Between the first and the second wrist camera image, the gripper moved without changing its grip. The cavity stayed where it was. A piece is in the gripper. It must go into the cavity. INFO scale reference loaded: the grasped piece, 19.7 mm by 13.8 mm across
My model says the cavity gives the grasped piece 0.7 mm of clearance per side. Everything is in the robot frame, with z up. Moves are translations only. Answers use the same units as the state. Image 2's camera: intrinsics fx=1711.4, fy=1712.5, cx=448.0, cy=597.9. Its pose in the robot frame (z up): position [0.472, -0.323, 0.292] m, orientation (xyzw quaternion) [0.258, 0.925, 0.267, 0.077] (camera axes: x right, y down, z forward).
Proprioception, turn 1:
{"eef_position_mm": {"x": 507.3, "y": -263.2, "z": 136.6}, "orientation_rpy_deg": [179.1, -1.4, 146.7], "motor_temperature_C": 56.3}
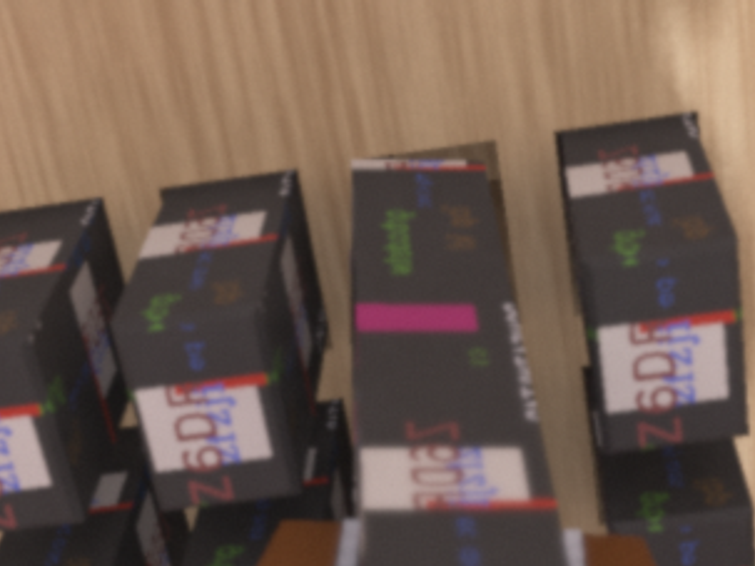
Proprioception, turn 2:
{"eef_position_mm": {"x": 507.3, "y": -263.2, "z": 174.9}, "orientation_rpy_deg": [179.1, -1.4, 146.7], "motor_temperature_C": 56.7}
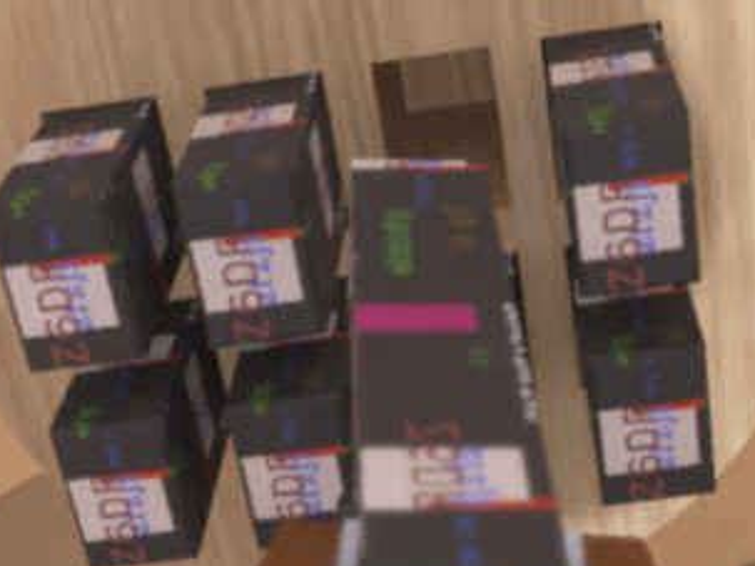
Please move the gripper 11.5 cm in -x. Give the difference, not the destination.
{"x": -115.0, "y": 0.0, "z": 0.0}
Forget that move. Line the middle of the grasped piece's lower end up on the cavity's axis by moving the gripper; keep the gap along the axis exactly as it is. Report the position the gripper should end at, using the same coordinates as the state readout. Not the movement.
{"x": 505.5, "y": -261.1, "z": 174.9}
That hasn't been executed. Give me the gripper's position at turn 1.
{"x": 507.3, "y": -263.2, "z": 136.6}
